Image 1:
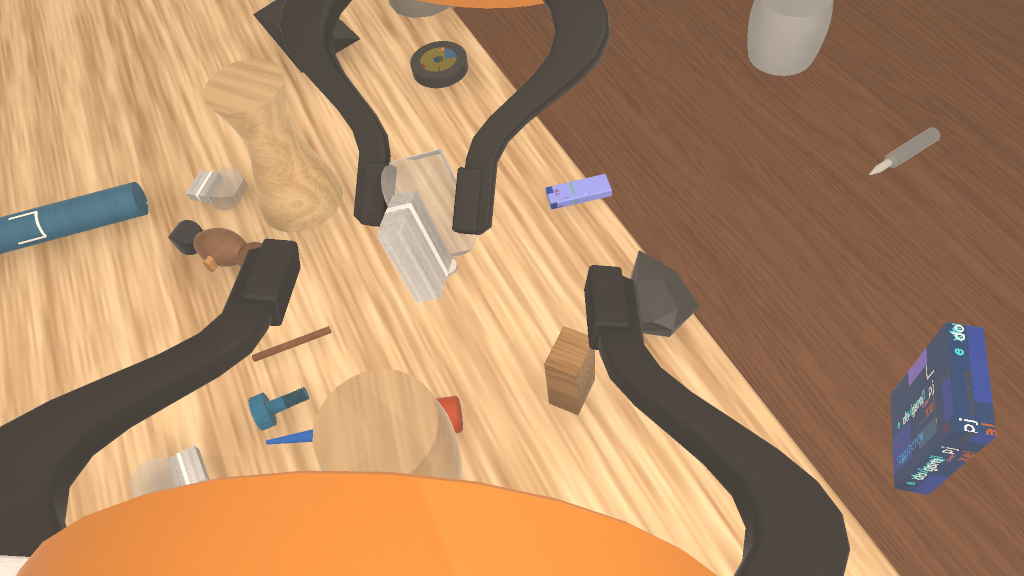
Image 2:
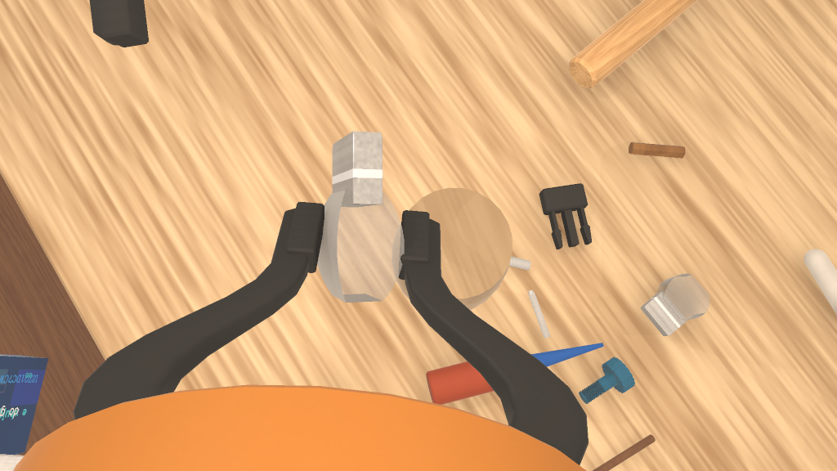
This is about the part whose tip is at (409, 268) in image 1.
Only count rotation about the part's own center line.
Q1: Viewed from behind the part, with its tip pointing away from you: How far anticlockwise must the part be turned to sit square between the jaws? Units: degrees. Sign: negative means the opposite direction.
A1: +16
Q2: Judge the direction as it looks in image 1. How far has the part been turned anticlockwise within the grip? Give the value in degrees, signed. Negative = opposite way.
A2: +16
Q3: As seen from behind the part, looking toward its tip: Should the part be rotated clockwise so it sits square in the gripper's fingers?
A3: no
